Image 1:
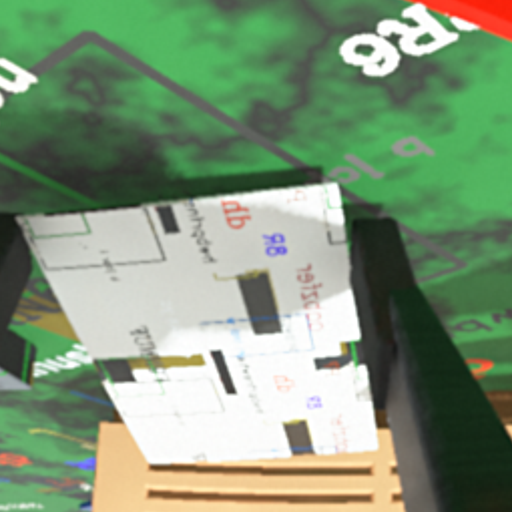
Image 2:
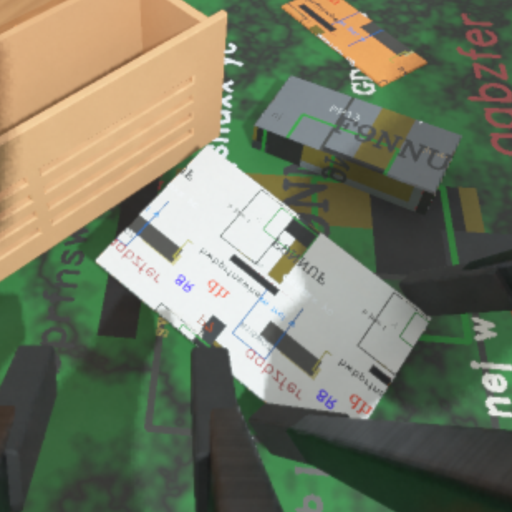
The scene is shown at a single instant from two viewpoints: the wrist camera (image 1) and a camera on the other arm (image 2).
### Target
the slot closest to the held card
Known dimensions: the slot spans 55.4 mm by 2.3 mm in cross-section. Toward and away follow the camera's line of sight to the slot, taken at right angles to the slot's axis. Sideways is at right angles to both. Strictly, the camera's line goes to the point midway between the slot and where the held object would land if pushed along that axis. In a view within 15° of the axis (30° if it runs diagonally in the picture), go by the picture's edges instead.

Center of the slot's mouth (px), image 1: (260, 468)
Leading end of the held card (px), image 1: (261, 456)
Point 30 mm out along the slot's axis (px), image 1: (262, 442)
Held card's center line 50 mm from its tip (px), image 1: (216, 333)
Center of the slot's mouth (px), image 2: (126, 174)
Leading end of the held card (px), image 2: (154, 200)
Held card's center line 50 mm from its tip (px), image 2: (286, 305)
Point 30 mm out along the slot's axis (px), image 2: (191, 232)
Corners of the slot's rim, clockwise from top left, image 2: (52, 219), (192, 129), (192, 134), (54, 224)
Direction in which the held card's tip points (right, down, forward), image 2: [-0.77, -0.62, 0.14]
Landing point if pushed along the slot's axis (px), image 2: (126, 175)
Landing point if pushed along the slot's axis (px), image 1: (260, 467)
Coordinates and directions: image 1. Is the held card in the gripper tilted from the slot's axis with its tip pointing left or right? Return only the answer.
Right
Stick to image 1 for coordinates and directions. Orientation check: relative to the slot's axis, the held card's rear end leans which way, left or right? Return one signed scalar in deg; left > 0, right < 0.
11
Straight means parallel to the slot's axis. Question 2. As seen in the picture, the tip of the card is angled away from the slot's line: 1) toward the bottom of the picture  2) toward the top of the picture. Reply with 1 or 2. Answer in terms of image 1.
1
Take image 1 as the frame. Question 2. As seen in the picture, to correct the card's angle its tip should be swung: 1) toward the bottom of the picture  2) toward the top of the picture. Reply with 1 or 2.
2
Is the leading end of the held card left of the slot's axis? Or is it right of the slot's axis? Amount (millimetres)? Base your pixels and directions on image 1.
0.0 mm
